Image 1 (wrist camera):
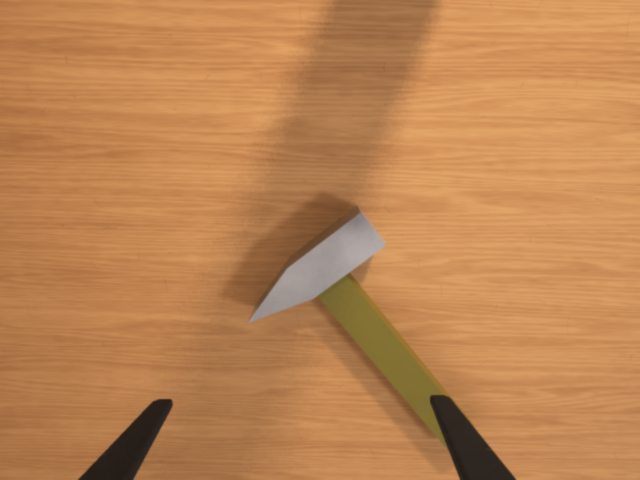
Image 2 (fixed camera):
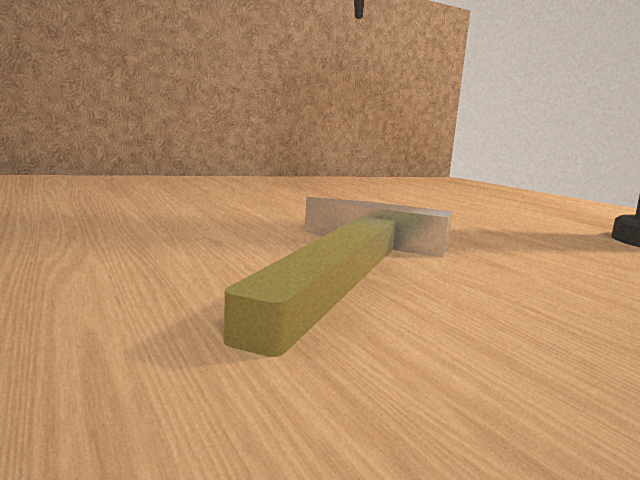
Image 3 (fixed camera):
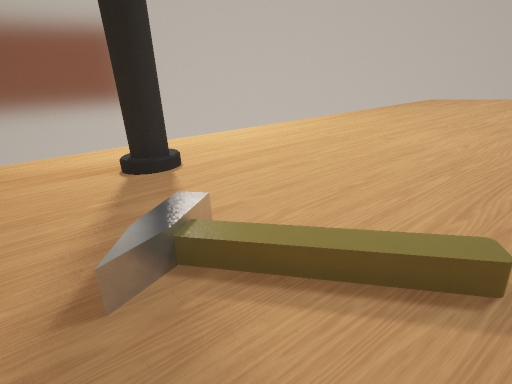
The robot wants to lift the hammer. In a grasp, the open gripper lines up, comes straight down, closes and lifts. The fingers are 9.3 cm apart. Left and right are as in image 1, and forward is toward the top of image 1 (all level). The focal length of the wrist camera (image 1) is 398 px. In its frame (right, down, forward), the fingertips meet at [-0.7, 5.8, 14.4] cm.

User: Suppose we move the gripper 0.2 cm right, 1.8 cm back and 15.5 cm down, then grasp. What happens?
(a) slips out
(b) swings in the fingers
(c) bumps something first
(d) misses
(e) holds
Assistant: a

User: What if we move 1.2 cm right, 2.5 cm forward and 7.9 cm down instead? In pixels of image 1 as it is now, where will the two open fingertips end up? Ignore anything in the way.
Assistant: [244, 266] and [417, 263]

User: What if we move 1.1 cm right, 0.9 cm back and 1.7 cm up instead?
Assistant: [190, 460] and [476, 457]

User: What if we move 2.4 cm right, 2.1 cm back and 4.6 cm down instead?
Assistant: [260, 377] and [451, 374]

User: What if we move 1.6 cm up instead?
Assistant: [154, 433] and [442, 429]

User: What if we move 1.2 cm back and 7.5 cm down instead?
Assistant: [224, 332] and [392, 329]

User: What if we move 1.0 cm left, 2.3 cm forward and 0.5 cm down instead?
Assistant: [142, 338] and [401, 334]
